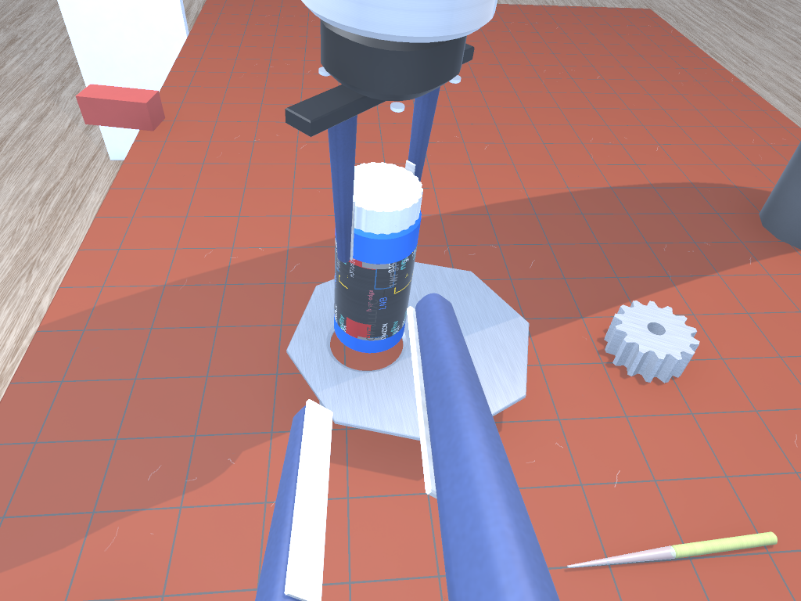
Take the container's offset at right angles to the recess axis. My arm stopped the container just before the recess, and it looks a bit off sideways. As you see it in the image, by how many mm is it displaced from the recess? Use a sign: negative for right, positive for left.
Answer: -1.2 mm

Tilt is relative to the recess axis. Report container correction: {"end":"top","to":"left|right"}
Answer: {"end":"top","to":"left"}

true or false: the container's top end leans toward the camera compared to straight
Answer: true

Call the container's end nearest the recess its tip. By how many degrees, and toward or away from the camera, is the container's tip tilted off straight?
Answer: 3 degrees, away from the camera.
